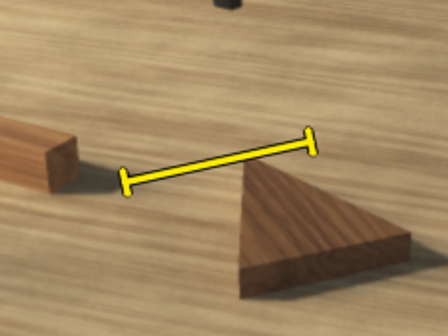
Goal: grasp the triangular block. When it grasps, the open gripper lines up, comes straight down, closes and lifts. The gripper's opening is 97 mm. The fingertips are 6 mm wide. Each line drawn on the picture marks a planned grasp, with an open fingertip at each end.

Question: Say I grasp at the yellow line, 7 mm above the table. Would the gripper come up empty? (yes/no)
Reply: yes
